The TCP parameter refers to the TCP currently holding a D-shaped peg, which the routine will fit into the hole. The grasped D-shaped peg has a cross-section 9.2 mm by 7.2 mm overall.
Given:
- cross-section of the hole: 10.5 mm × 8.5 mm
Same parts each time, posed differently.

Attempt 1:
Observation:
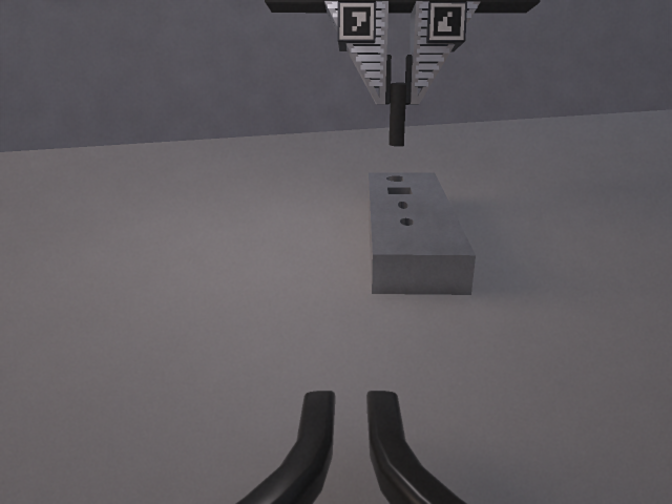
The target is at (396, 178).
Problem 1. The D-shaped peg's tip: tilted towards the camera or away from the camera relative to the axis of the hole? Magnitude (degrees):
0°
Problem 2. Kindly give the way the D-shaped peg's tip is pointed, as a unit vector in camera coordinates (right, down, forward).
[0.00, 0.91, 0.41]
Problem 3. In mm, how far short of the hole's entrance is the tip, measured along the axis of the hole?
17.4 mm

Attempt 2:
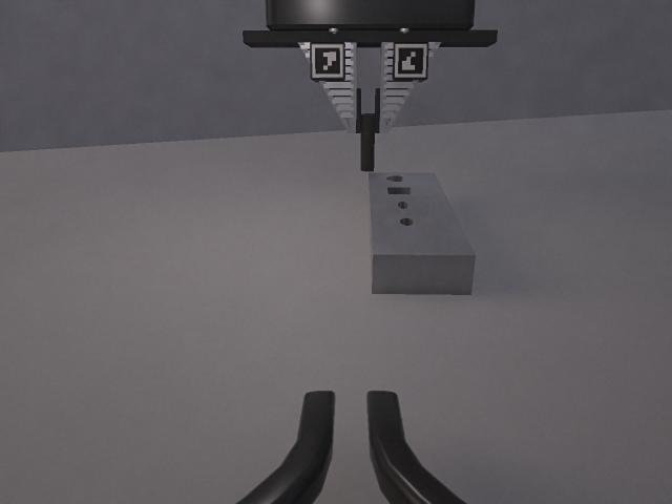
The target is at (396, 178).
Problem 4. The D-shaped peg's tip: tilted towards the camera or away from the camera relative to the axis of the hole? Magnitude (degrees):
2° towards
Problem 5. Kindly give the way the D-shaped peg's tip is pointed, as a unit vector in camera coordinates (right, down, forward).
[0.00, 0.92, 0.38]
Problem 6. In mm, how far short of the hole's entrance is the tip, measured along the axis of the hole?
0.6 mm

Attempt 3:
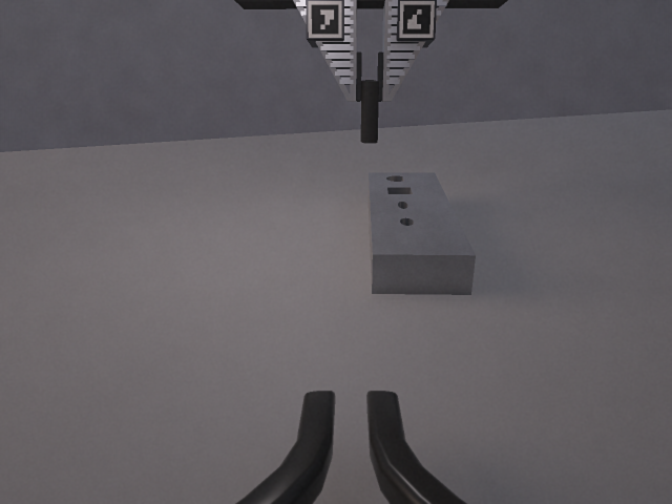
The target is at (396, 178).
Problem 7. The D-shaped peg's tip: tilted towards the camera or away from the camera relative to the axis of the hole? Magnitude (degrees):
0°
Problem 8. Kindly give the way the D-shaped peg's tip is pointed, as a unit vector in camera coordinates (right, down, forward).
[0.00, 0.91, 0.41]
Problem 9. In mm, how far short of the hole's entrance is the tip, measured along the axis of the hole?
18.6 mm

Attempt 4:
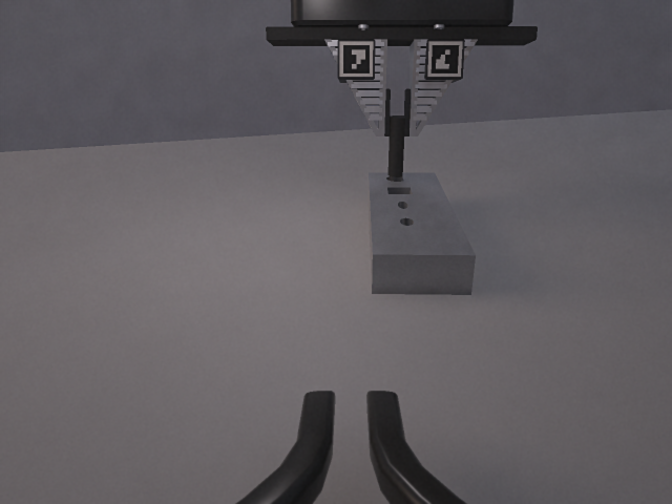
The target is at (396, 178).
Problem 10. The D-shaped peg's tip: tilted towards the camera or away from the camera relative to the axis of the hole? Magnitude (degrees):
0°
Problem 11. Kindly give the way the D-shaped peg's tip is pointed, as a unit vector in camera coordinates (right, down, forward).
[0.00, 0.91, 0.41]
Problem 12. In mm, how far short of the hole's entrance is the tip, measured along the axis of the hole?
2.1 mm

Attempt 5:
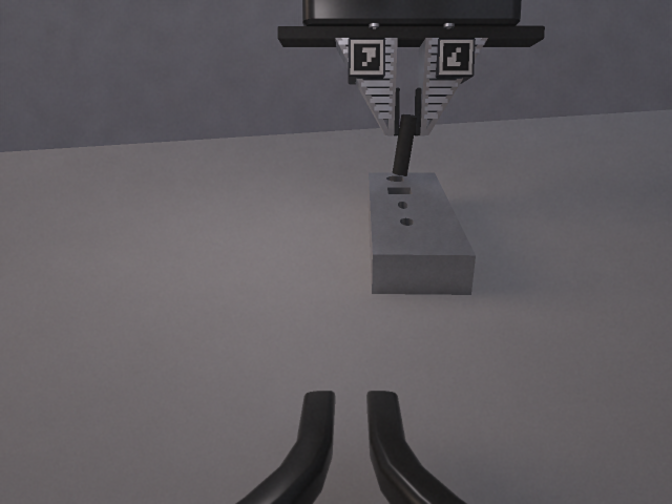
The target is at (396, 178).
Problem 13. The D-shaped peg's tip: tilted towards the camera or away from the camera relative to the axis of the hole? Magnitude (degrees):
2° towards
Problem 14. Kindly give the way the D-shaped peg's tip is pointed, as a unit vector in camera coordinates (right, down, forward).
[-0.12, 0.92, 0.38]
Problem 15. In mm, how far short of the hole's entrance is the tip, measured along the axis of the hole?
2.6 mm

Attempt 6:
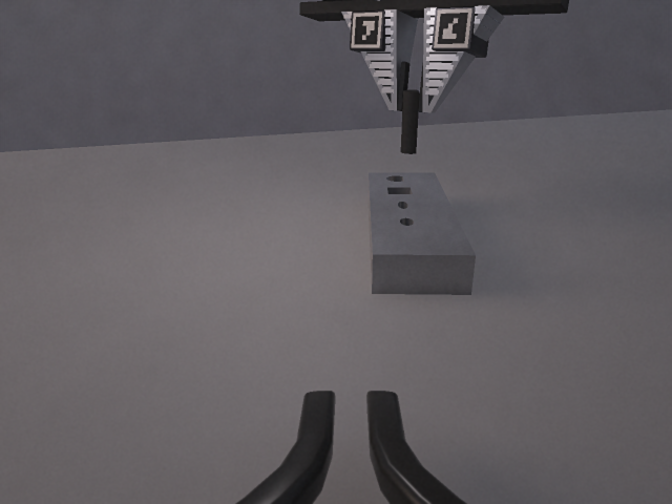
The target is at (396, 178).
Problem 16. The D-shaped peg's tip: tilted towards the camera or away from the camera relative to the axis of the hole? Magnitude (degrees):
0°
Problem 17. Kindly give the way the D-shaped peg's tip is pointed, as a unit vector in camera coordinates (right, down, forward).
[0.00, 0.91, 0.41]
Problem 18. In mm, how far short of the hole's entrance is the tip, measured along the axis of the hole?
14.5 mm

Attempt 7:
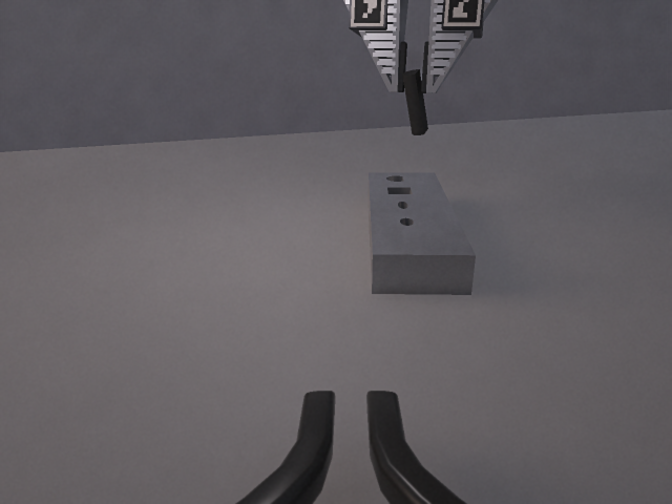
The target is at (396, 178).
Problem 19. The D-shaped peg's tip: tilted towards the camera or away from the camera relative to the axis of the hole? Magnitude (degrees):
8° away
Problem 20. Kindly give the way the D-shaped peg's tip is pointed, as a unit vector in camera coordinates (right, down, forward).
[0.22, 0.84, 0.50]
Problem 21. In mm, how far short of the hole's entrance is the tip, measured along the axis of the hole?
23.6 mm

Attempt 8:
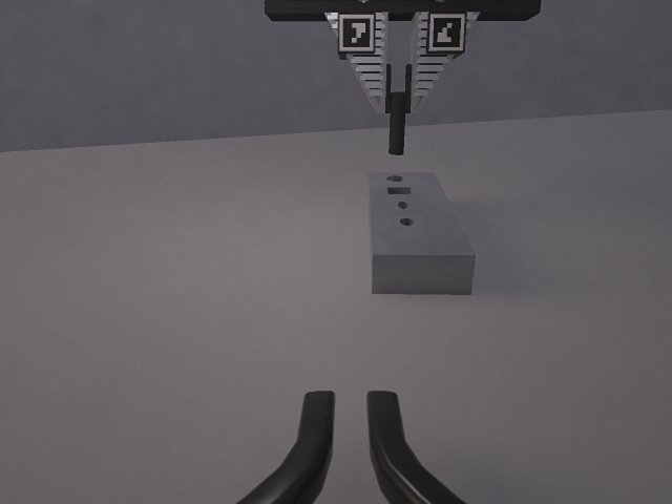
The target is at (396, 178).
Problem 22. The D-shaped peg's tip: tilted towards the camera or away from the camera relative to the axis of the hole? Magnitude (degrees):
0°
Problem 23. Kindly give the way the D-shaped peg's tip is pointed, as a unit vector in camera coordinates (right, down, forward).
[0.00, 0.91, 0.41]
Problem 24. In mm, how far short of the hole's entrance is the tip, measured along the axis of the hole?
13.2 mm
